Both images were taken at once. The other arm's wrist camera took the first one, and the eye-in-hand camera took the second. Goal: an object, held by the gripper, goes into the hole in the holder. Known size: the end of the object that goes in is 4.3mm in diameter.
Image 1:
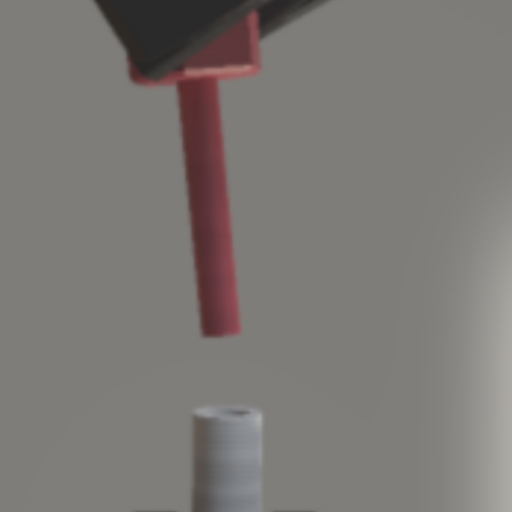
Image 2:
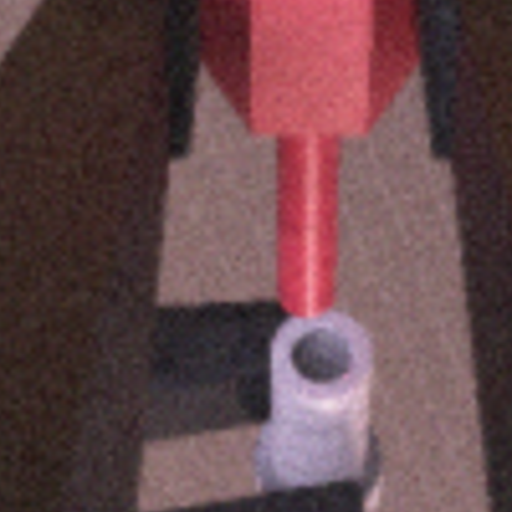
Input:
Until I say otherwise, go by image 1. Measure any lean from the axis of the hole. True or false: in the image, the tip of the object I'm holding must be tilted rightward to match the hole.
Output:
False
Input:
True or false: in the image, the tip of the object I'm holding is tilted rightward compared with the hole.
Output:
True
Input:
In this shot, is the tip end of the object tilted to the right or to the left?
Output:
It's tilted to the right.
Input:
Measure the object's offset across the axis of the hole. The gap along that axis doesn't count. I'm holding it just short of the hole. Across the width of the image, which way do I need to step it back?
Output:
To the right.
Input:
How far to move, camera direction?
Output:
1.2 mm away from the camera.
